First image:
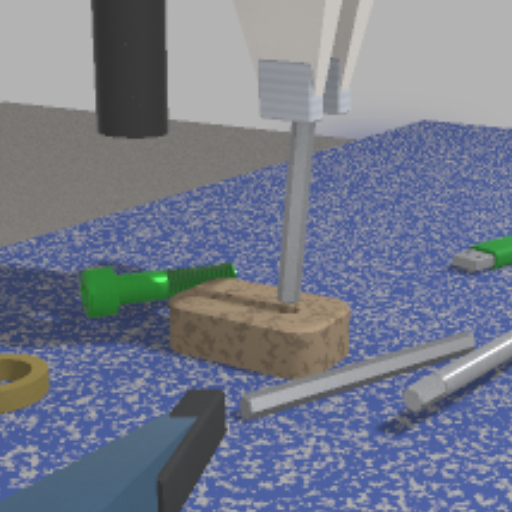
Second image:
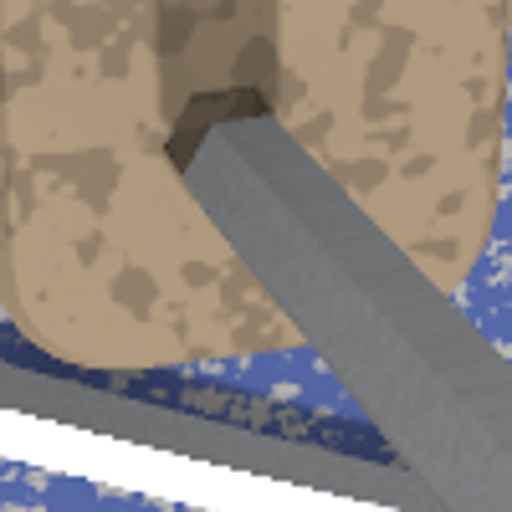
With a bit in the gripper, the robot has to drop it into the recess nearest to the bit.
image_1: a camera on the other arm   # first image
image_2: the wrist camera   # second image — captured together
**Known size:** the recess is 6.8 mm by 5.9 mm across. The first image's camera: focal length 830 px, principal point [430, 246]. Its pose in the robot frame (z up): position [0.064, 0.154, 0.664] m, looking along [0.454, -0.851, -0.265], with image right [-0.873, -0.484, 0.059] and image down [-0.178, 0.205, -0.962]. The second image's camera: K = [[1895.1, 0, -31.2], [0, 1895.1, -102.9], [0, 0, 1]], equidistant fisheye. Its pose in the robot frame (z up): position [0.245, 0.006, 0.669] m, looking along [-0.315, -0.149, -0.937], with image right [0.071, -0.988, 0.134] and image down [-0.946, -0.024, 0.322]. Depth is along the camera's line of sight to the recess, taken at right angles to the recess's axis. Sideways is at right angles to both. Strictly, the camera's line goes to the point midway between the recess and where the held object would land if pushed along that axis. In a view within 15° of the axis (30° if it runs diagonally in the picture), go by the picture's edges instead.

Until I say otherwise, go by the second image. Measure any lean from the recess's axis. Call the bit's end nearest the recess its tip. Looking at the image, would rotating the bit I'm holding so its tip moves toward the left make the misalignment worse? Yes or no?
Yes

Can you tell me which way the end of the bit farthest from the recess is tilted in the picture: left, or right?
Right

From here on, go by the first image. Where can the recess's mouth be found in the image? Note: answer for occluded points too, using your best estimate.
[288, 309]

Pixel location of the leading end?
[288, 301]

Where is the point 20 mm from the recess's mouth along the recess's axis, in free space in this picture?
[289, 241]

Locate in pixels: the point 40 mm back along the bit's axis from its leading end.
[300, 160]

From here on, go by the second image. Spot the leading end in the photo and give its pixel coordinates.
[237, 164]

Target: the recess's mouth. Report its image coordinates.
[226, 143]

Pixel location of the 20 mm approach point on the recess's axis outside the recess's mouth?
[339, 340]

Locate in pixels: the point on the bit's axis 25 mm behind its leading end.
[463, 422]

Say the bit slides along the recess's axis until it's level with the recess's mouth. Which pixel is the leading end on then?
[225, 143]

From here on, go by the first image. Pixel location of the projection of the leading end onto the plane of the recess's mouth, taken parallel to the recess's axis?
[288, 309]
